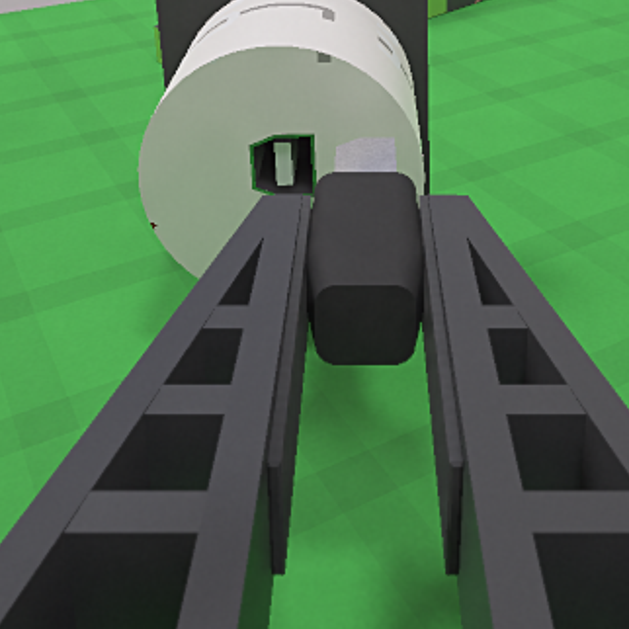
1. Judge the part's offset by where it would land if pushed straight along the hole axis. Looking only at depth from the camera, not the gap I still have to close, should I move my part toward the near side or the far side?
Toward the far side.
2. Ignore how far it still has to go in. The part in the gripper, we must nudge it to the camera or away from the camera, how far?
Away from the camera, 4.9 mm.
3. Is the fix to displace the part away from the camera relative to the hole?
Yes
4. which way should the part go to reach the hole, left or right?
left
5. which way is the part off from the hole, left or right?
right
